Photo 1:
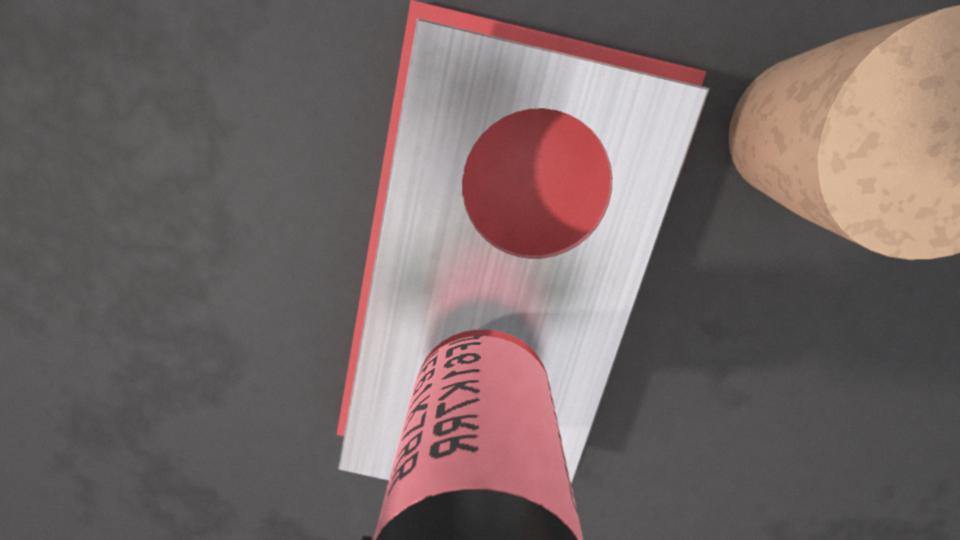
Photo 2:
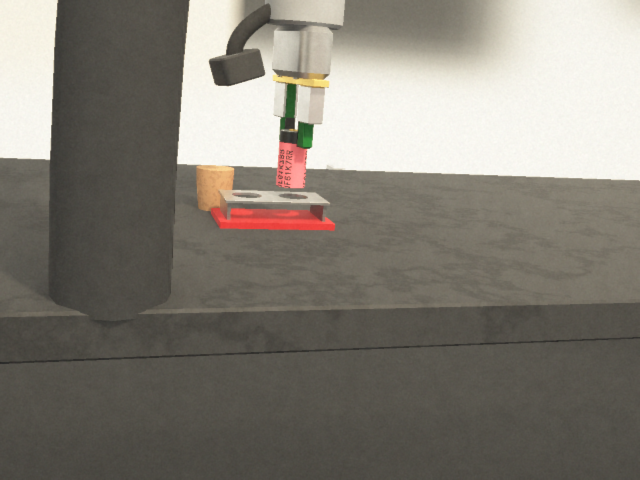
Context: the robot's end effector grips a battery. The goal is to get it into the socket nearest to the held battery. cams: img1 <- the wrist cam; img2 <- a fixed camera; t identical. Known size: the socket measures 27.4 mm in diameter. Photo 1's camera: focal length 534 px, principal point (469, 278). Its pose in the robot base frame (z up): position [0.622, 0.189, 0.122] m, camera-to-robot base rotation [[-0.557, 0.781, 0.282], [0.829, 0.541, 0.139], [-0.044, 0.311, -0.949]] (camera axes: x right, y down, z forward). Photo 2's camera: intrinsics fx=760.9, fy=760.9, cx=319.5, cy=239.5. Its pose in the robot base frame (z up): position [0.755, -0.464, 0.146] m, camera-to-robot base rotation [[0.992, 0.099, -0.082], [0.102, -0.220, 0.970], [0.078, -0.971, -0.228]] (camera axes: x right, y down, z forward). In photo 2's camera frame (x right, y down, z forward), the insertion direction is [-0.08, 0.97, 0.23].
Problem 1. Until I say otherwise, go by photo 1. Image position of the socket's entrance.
(482, 389)
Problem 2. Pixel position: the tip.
(481, 398)
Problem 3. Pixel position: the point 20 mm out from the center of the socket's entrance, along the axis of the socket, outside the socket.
(480, 449)
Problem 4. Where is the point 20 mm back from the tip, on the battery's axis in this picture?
(480, 468)
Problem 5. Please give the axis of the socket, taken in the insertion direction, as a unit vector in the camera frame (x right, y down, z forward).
[0.04, -0.31, 0.95]
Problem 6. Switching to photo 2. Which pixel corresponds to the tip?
(290, 186)
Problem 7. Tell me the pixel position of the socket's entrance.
(293, 196)
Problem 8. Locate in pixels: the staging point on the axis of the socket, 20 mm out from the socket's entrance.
(294, 174)
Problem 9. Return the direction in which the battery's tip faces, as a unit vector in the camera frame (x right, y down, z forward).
[-0.08, 0.97, 0.22]
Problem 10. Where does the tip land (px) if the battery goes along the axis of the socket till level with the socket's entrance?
(289, 196)
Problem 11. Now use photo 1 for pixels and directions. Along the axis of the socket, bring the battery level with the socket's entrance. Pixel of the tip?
(482, 373)
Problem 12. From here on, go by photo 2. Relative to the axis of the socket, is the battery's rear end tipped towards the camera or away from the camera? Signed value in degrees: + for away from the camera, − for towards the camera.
+0.7
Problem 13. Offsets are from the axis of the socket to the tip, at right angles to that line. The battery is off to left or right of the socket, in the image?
Left
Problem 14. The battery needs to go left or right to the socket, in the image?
Right
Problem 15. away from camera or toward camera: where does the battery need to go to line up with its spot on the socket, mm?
away from camera, 1.7 mm
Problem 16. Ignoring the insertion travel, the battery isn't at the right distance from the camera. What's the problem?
It's too close to the camera.
